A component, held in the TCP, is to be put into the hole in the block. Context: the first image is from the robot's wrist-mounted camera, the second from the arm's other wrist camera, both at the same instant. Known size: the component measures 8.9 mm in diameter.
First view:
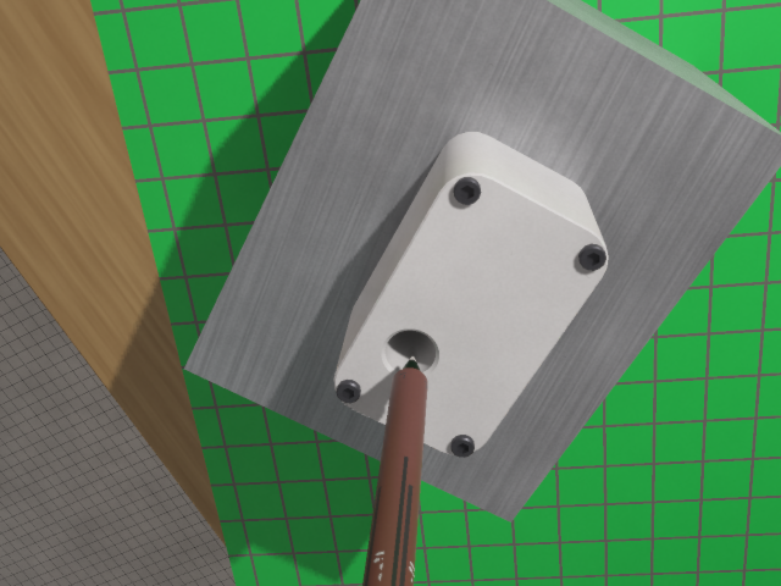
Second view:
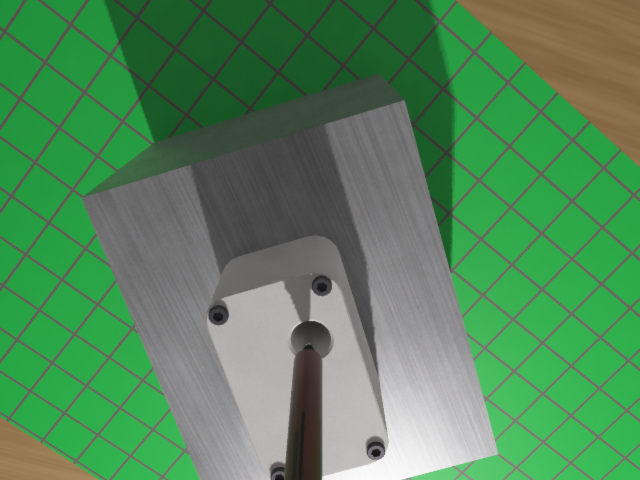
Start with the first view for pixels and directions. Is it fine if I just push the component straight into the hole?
Yes. It's lined up and straight, so push it straight in.

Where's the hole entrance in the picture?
(410, 354)

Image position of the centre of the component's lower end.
(412, 357)

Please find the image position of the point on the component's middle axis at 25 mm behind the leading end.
(406, 411)

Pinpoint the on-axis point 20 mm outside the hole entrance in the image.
(405, 395)

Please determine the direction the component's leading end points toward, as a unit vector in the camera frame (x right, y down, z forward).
[0.06, -0.42, 0.90]

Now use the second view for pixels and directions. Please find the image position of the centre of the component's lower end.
(308, 343)

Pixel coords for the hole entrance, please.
(310, 340)

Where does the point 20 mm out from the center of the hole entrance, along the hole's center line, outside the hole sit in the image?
(309, 370)

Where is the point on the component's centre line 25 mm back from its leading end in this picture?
(307, 381)

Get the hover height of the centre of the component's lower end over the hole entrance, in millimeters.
1.4

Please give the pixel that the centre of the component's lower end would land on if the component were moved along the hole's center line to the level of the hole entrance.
(308, 341)

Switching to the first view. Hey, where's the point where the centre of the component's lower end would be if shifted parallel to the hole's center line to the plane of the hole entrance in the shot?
(413, 355)

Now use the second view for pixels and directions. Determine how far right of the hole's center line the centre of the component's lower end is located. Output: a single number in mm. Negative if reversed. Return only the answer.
-0.6
